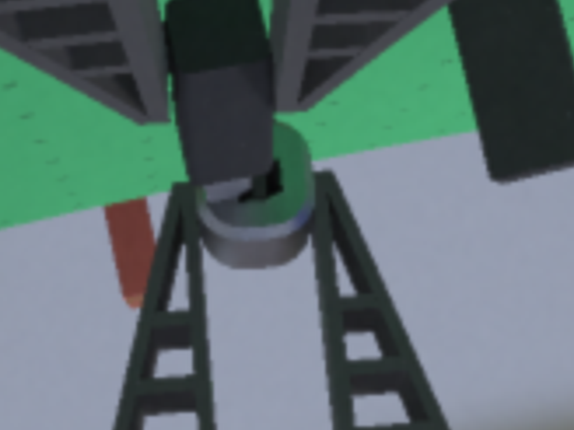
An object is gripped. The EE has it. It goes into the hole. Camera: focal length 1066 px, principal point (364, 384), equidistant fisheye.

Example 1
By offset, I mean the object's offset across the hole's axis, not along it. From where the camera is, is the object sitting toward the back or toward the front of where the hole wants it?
front
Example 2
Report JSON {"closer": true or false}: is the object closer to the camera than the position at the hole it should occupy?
{"closer": true}
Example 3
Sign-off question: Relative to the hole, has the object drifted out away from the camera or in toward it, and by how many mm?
In toward the camera, 1.5 mm
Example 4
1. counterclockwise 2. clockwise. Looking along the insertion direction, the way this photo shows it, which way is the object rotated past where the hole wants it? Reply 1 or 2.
1
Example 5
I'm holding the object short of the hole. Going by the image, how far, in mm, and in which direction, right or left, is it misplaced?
5.5 mm, left
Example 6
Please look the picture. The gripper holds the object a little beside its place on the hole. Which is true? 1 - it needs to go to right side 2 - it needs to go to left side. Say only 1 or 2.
1
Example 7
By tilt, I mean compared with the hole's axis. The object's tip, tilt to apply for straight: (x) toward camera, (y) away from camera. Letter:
y
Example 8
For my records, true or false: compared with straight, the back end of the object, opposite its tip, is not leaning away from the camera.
False
